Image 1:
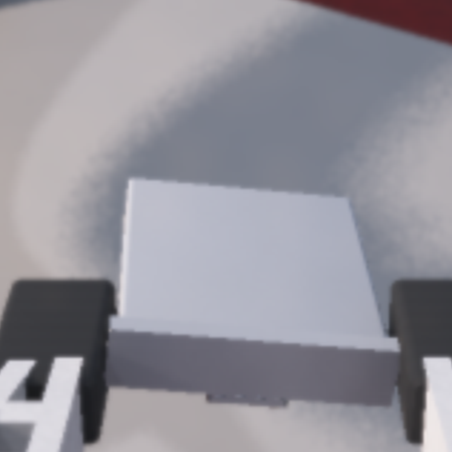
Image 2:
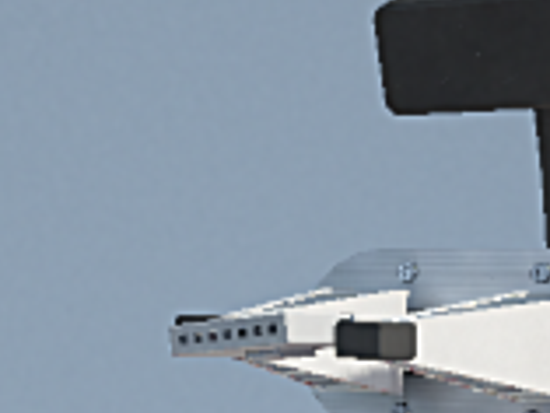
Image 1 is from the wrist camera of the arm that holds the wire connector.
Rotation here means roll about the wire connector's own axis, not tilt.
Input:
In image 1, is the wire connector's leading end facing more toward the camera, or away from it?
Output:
Away
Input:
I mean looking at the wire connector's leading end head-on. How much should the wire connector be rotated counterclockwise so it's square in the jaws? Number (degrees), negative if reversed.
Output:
-8
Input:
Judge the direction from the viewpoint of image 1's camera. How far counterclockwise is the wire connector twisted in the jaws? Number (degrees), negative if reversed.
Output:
-8
